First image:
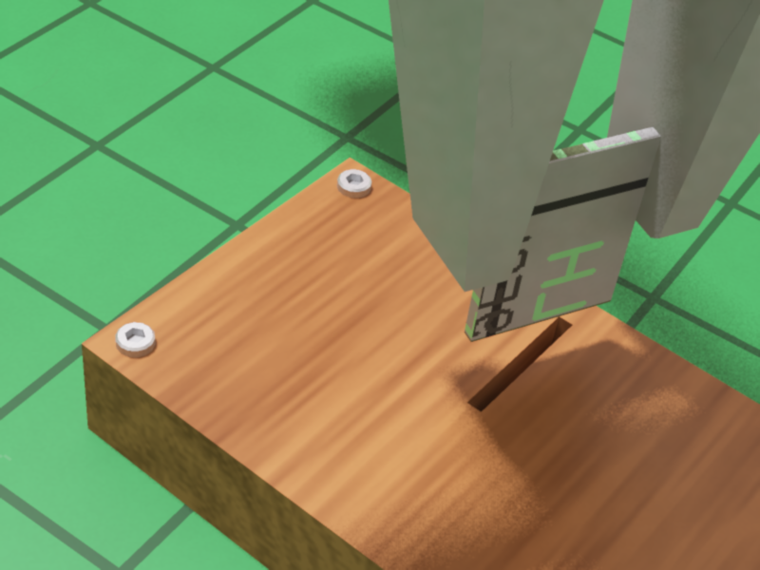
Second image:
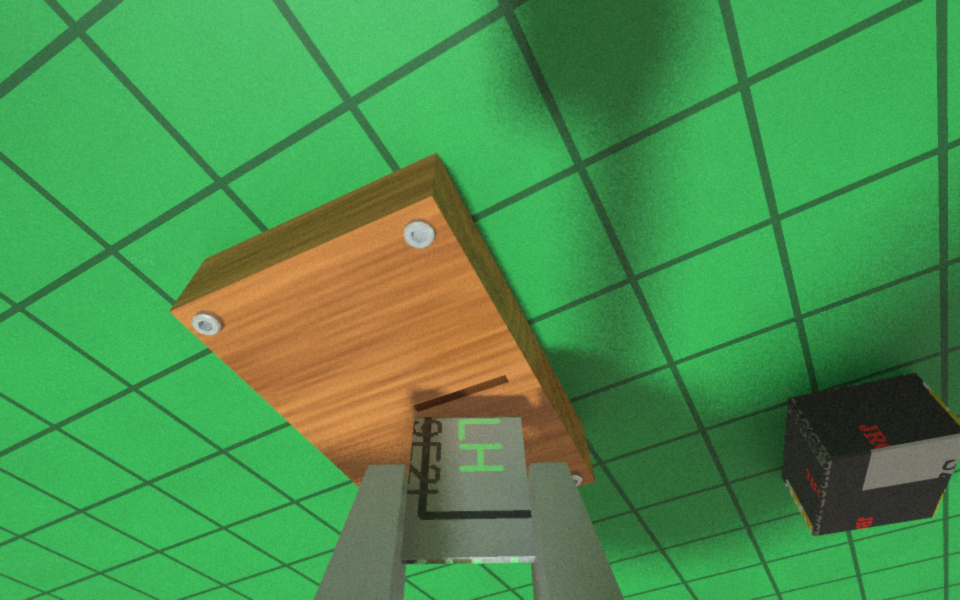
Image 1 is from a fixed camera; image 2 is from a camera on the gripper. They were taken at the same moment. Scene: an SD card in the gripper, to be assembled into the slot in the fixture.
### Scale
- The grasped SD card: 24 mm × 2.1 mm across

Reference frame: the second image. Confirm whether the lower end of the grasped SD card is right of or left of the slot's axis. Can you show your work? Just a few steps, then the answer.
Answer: Leading end at x=467, y=419, slot at x=460, y=394
Gap along the axis ≈ 8.3 mm
Pushed straight in, it lands at x=467, y=391
Its miss has a component of 7.2 px right
Scale that way ≈ 4.18 px/mm
Offset = 7.2 / 4.18 = 1.7 mm
Final answer: right
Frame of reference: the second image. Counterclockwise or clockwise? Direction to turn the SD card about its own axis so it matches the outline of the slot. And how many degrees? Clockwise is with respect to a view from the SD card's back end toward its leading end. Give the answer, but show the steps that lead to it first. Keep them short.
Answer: Across its leading end, its midline runs from x=414, y=419 to x=520, y=418
Matched to the slot, that would run from x=420, y=434 to x=516, y=403
So it's rolled about 25° clockwise
Final answer: counterclockwise, 25 degrees
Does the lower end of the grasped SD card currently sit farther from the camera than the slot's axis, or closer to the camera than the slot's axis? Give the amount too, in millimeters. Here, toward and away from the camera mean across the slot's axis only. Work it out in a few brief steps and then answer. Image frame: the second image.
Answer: The second image: leading end at x=467, y=419, slot at x=460, y=394
The first image: leading end at x=538, y=317, slot at x=521, y=362
Let g be the gap along the axis, d the offset away from the second image's camera, and s the offset to the right in the second image
s ≈ 1.7 mm
In the second image it looks 5.6 mm out along the axis: 0.75 g + 0.67 d - 0.01 s = 5.6
In the first image it looks 7.0 mm out along the axis: 0.69 g - 0.55 d + 0.46 s = 7.0
Solving: g = 8.3 mm, d = -0.9 mm
Final answer: closer, 0.9 mm
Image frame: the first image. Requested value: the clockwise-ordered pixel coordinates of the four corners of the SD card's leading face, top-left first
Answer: x=463, y=333, x=602, y=293, x=610, y=302, x=470, y=343
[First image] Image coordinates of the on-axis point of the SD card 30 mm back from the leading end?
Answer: x=579, y=160
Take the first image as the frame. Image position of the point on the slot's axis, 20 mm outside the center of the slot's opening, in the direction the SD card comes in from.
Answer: x=545, y=266
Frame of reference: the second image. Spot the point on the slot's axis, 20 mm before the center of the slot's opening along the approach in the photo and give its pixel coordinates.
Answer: x=459, y=466
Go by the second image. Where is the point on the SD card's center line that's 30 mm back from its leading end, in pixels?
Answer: x=468, y=550
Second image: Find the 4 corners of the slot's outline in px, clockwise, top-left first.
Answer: x=412, y=405, x=505, y=374, x=509, y=381, x=417, y=412
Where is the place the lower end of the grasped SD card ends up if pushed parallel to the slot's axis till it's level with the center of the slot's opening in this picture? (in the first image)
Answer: x=528, y=355
